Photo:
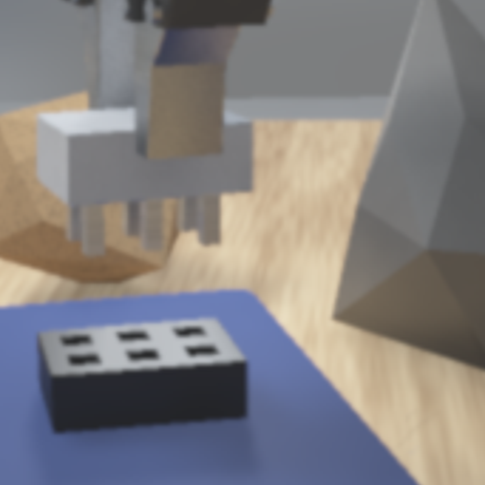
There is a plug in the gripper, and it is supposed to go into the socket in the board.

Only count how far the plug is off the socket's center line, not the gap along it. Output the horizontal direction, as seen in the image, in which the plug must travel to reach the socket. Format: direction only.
left

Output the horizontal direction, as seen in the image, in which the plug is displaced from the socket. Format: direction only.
right
